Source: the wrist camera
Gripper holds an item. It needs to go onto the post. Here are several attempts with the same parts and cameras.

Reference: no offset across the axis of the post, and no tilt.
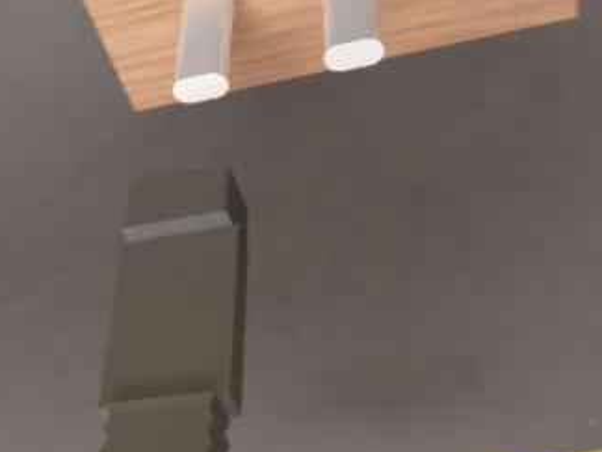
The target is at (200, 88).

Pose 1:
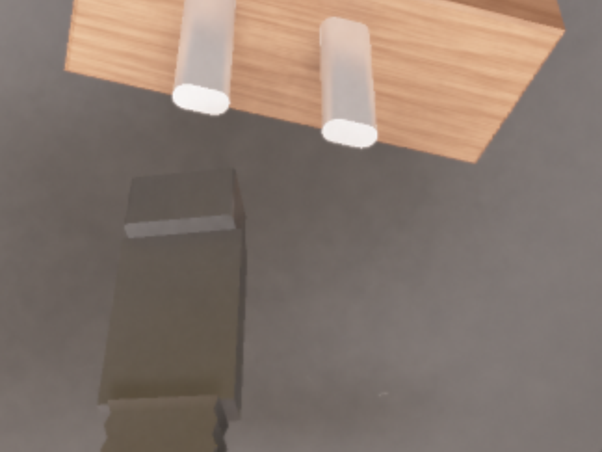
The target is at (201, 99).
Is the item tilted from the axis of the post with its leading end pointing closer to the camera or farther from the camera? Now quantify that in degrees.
0°

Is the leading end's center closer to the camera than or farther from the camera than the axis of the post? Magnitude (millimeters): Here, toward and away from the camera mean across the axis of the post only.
Farther, 1.7 mm
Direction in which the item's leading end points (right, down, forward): [0.07, -0.81, 0.58]

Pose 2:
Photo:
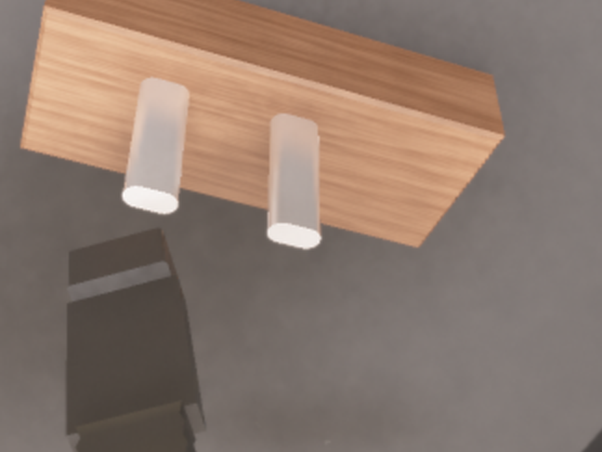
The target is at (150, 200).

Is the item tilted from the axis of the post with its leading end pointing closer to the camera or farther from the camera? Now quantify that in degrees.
Farther, 16°

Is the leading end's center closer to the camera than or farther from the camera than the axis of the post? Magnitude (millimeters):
Farther, 3.6 mm
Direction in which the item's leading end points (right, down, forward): [-0.10, -0.63, 0.77]

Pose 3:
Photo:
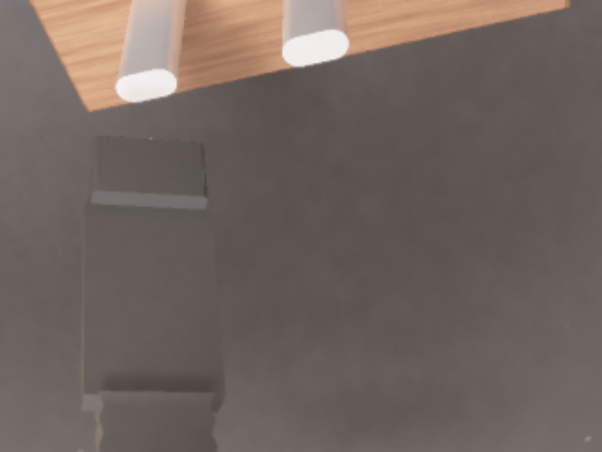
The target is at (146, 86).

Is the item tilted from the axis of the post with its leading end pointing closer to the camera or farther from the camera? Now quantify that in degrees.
Closer, 7°

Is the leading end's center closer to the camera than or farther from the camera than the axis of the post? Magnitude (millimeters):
Farther, 3.1 mm
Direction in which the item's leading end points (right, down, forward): [-0.05, -0.89, 0.46]

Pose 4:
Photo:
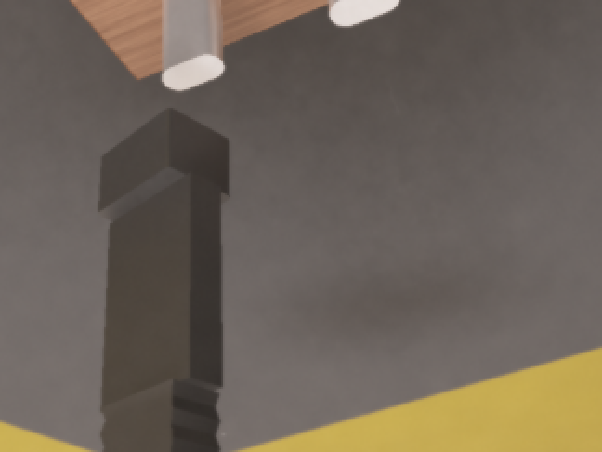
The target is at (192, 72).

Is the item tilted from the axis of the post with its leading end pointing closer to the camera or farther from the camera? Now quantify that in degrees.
Closer, 3°

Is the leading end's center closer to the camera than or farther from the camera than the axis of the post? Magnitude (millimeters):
Farther, 3.0 mm
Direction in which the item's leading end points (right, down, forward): [0.01, -0.91, 0.40]

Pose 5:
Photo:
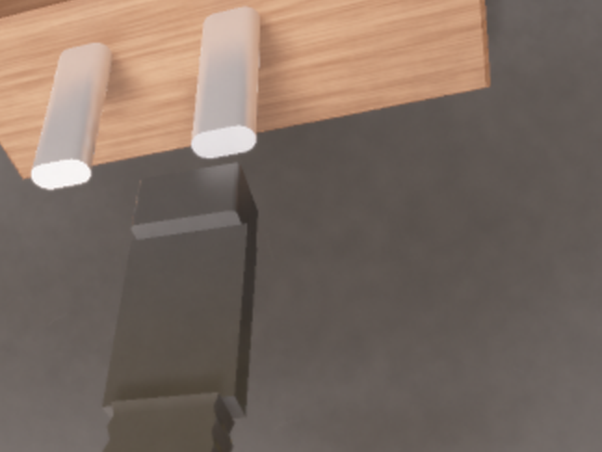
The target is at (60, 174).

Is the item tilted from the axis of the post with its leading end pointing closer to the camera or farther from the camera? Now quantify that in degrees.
Closer, 1°
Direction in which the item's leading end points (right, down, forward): [0.10, -0.81, 0.58]

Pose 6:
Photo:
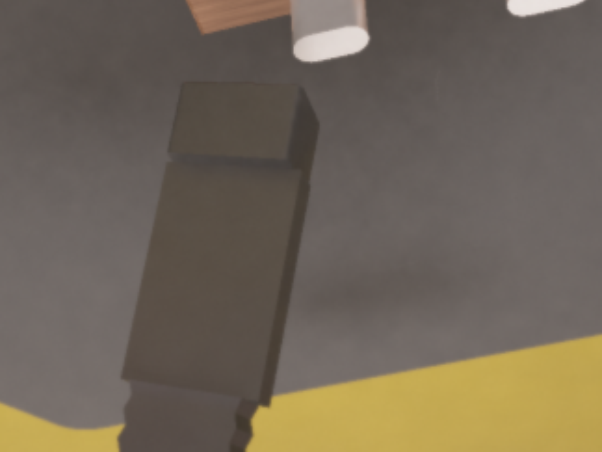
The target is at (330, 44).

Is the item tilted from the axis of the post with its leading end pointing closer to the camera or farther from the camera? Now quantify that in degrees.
Closer, 12°

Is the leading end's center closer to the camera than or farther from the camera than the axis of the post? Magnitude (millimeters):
Farther, 2.8 mm
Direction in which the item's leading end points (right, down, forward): [0.20, -0.97, 0.17]

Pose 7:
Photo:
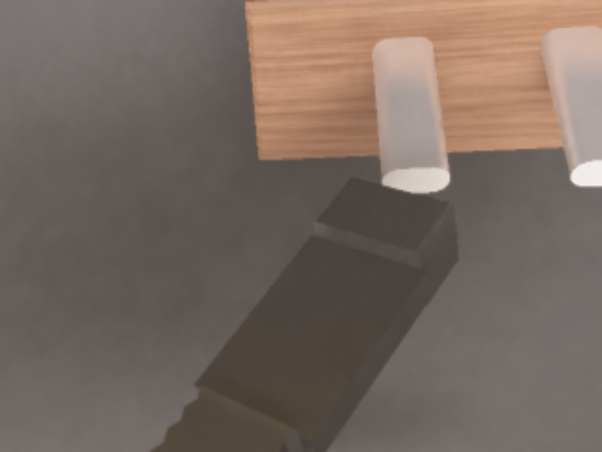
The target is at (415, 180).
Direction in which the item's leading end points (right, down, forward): [0.58, -0.71, 0.38]
